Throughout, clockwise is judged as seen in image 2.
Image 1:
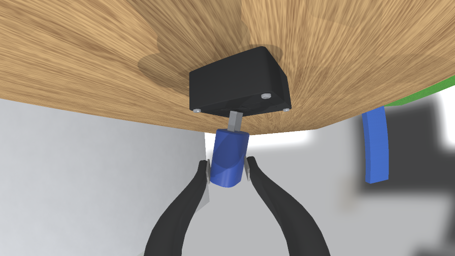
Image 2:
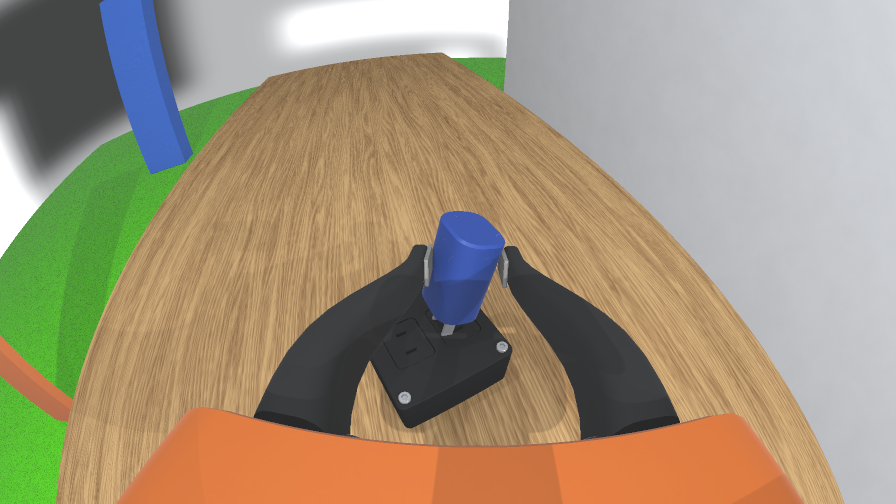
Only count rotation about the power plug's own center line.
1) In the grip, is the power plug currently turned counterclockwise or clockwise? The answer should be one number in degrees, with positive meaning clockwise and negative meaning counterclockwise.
-28
